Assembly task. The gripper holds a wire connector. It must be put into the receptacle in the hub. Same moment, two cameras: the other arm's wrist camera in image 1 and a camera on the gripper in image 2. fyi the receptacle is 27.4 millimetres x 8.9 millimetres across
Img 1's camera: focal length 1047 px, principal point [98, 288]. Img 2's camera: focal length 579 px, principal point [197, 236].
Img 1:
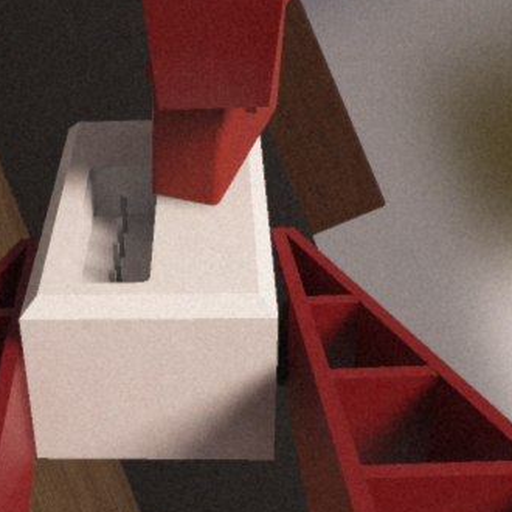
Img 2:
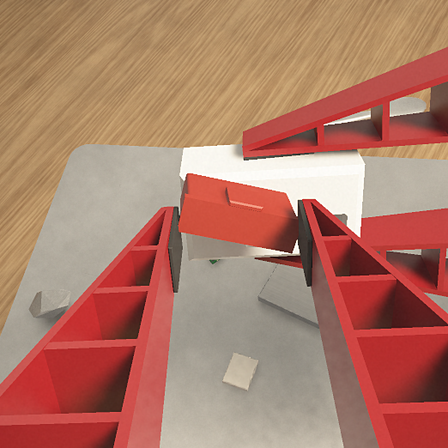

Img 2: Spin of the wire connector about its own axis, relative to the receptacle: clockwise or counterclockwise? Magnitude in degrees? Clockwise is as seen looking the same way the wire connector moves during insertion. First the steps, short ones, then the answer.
Across its leading end, its midline runs from [182, 186] to [282, 207]
Matched to the receptacle, that would run from [181, 201] to [285, 192]
So it's rolled about 18° clockwise
So: 18 degrees clockwise
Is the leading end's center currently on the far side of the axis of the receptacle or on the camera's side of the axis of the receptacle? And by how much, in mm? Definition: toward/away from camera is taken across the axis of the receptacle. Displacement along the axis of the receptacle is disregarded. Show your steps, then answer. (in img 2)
Img 2: leading end at [233, 197], receptacle at [295, 230]
Img 1: leading end at [217, 148], receptacle at [116, 219]
Let g be the gap along the axis, d the offset away from img 2's camera, and s the offset to the right in img 2
s ≈ -15.0 mm
In img 2 it looks -12.0 mm out along the axis: 0.51 g + 0.86 d + 0.08 s = -12.0
In img 1 it looks 8.2 mm out along the axis: 0.87 g - 0.48 s = 8.2
Solving: g = 1.1 mm, d = -13.2 mm
So: 13.2 mm to the camera's side
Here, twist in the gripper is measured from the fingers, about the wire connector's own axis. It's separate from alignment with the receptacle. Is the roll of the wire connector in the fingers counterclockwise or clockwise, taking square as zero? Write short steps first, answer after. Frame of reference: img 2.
Across its leading end, its midline runs from [182, 186] to [282, 207]
Square in the fingers, that would run from [181, 201] to [285, 192]
So it's rolled about 18° clockwise
So: Clockwise
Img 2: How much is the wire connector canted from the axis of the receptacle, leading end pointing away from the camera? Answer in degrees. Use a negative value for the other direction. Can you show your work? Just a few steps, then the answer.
If it were straight, the wire connector would be seen about 27° from end-on
It's seen about 24° from end-on
Its rear end leans 27 - 24 = 3° towards the camera, so its leading end points away from the camera
So: +3
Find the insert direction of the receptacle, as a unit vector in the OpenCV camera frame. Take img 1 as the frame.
[0.07, 0.84, 0.54]
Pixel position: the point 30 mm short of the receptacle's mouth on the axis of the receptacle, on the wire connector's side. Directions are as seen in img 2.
[310, 297]
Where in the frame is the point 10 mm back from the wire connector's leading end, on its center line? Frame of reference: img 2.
[237, 213]
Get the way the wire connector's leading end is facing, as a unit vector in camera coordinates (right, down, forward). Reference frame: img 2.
[-0.04, -0.46, 0.89]
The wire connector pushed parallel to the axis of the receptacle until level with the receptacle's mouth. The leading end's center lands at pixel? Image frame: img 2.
[233, 195]
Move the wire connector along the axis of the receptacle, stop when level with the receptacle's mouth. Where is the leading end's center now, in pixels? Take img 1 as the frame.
[217, 156]
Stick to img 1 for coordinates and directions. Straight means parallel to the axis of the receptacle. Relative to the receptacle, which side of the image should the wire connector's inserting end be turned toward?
Right
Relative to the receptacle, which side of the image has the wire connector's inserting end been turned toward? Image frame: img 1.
Left
